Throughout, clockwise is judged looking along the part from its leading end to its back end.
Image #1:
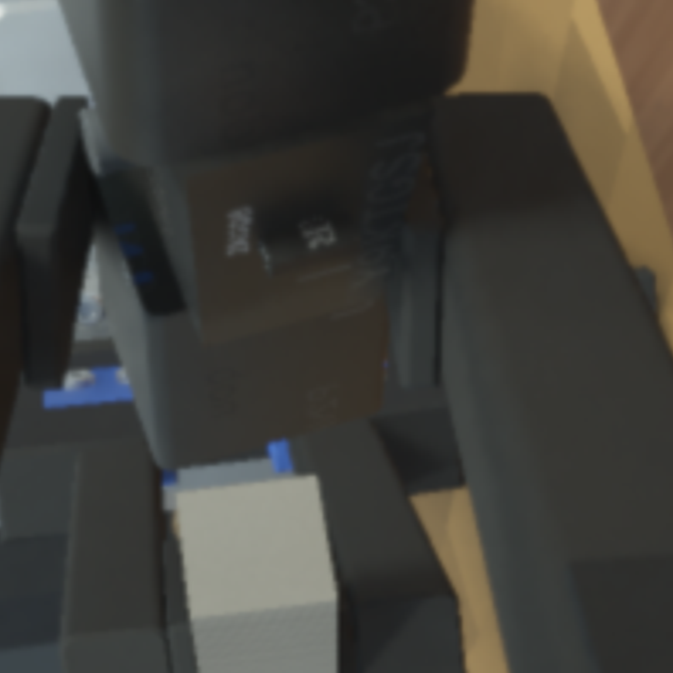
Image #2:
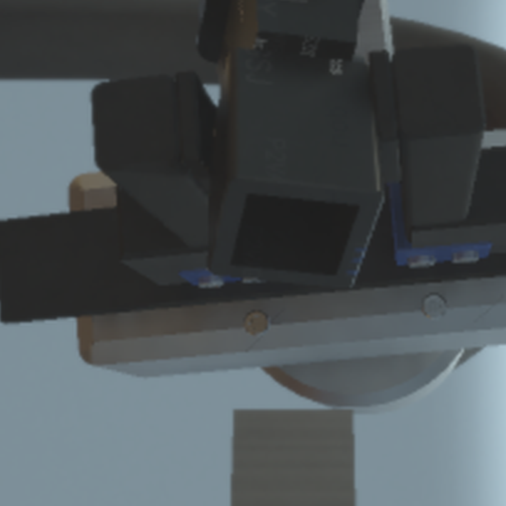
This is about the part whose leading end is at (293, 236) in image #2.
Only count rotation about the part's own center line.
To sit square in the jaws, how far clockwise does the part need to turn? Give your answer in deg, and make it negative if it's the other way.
-18
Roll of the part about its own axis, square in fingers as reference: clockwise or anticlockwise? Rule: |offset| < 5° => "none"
clockwise
